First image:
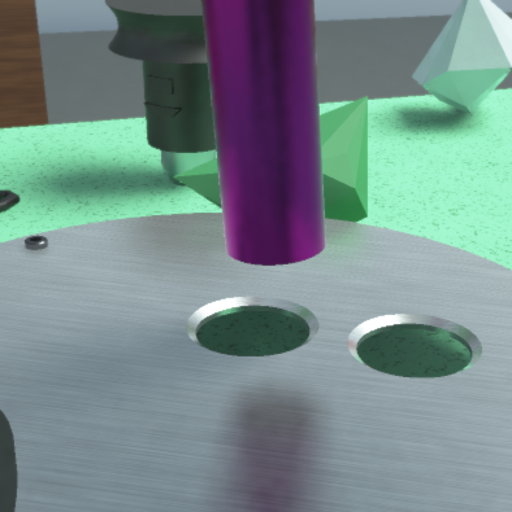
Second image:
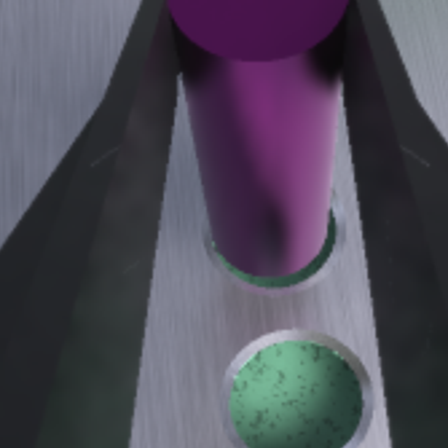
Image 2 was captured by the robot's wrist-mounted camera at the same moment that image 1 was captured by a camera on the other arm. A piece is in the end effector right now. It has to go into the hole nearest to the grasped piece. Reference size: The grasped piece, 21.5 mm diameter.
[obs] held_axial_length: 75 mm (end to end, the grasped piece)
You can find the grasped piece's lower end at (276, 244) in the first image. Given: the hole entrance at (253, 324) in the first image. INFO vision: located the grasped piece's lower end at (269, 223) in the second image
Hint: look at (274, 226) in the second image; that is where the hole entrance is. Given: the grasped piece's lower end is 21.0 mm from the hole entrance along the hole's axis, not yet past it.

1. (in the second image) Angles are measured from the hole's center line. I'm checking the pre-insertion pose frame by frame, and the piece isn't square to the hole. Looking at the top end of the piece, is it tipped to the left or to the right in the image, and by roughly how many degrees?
To the left, about 2°

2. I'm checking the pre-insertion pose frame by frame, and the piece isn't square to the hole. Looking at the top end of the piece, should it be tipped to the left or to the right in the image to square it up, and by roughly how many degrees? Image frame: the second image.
To the right, about 2°

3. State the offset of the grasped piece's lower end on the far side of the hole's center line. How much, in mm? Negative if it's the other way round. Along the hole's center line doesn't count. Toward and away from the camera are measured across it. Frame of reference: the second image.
-6.2

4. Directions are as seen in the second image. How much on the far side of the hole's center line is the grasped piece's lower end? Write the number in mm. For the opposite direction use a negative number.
-6.2

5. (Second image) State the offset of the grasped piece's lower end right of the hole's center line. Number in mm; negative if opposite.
-1.0

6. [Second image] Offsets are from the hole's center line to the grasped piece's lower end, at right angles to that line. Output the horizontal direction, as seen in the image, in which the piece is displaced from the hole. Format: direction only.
left

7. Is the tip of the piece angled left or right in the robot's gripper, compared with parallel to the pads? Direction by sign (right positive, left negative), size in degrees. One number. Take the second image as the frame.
1

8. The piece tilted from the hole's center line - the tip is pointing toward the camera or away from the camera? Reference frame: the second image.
Toward

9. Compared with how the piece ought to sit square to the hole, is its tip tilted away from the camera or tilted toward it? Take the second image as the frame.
Toward it
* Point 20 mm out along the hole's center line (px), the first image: (251, 243)
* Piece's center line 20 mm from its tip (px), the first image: (269, 155)
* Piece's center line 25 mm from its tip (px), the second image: (266, 166)
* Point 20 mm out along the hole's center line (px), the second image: (275, 194)
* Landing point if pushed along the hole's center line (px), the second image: (268, 255)
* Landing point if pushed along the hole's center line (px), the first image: (276, 331)

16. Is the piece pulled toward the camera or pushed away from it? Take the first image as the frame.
pulled

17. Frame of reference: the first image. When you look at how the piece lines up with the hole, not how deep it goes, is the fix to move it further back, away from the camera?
Yes

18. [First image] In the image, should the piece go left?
Yes
